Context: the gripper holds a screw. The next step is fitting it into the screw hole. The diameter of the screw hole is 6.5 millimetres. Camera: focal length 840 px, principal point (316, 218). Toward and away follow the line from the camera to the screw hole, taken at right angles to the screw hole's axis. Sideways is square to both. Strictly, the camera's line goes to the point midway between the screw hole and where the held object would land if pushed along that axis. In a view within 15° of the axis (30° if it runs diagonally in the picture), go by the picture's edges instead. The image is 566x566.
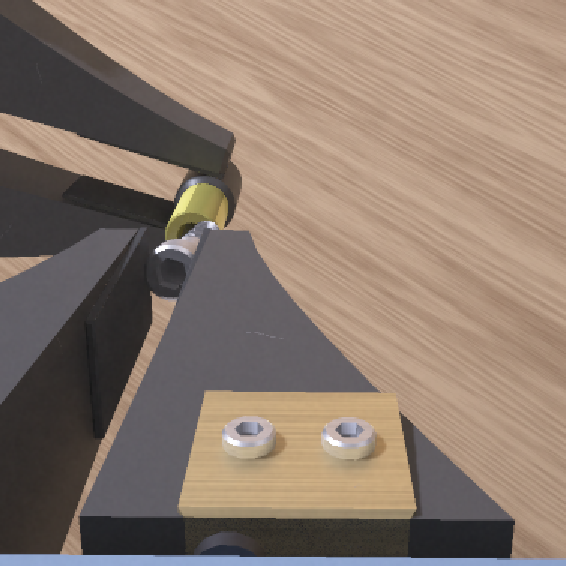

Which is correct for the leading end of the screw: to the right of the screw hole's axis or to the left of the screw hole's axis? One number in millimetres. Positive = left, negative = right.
-2.7
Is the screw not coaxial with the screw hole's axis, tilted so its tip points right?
Yes
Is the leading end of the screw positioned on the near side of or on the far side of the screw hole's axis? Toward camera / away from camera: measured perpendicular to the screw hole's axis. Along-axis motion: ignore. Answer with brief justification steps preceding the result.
Tip at (206, 234), screw hole at (191, 236)
Gap along the axis ≈ 11.2 mm
Pushed straight in, it lands at (213, 216)
Its miss has a component of 26.2 px to the near side
Scale that way ≈ 4.39 px/mm
Offset = 26.2 / 4.39 = 6.0 mm
Answer: Near side
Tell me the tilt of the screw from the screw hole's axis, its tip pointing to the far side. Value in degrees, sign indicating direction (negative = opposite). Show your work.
If it were straight, the screw would be seen about 21° from end-on
It's seen about 14° from end-on
Its tail end leans 21 - 14 = 7° to the near side, so its tip points to the far side
Answer: 7
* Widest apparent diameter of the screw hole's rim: 31 px
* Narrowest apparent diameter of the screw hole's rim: 28 px
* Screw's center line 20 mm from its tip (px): (187, 255)
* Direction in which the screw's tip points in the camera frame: [0.04, -0.16, 0.99]
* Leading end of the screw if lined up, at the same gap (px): (184, 255)
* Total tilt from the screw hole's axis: 9°
